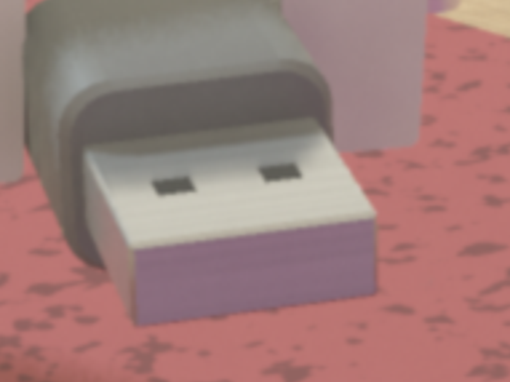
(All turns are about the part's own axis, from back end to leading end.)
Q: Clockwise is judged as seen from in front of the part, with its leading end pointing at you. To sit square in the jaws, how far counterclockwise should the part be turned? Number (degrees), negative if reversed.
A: -4.2
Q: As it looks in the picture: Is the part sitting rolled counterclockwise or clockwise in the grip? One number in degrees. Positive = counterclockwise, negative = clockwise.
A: +4.2
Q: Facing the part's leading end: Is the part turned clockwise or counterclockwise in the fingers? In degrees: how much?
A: Counterclockwise, 4.2°
